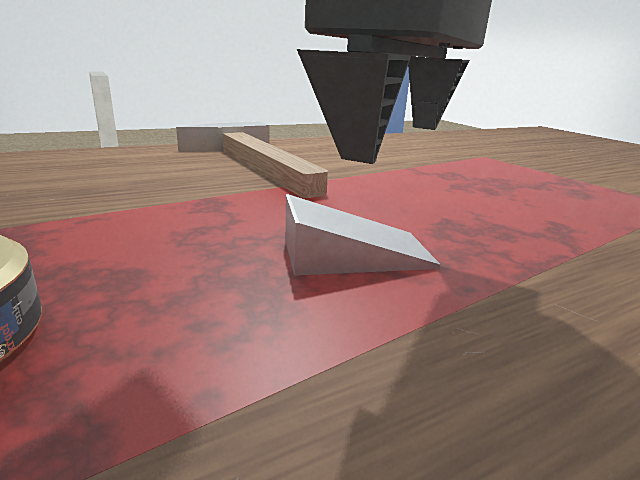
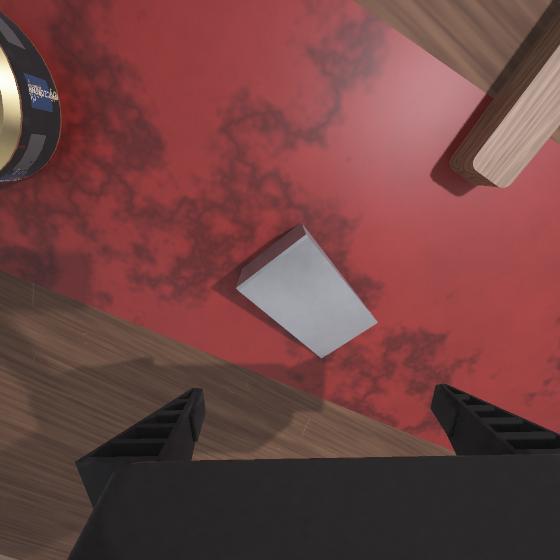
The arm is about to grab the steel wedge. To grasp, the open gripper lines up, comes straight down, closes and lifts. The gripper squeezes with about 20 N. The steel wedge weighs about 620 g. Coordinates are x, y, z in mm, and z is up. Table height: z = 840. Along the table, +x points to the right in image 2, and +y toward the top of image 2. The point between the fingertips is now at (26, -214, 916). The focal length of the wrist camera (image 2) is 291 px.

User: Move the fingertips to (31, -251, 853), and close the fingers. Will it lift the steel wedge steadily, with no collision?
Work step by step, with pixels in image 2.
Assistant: Open fingertips: (236, 373) and (386, 370)
Their height above the table: 13 mm
Way in: clear.
Between the pads: nothing. They close 8 mm short of it.
Answer: No

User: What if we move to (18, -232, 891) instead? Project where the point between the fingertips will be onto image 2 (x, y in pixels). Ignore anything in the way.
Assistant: (297, 390)

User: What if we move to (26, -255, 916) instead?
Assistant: (314, 458)

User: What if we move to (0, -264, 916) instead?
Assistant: (265, 470)

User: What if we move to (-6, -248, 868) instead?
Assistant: (258, 384)
